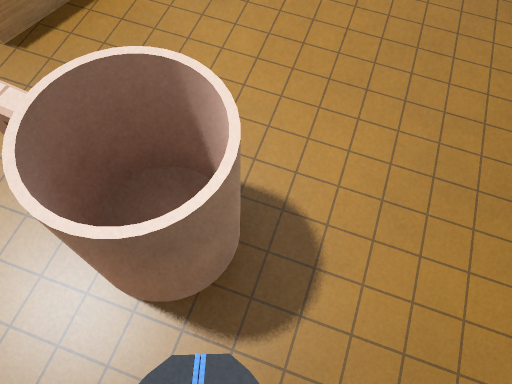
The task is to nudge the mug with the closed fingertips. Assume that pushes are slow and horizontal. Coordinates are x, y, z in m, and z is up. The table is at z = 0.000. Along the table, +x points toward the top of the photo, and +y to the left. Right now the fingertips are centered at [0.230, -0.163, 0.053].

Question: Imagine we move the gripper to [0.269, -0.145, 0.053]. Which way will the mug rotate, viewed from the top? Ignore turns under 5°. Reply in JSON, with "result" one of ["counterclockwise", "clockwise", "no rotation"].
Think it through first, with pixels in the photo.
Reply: The push goes from [201, 363] to [154, 233].
In the photo, it goes mostly up.
The center of mass is at [140, 190]. Projected to the push's height, it's at [128, 166].
The push's line passes through the center of mass.
Pushing up, through the center of mass, slides it with almost no turn.
Answer: {"result": "no rotation"}
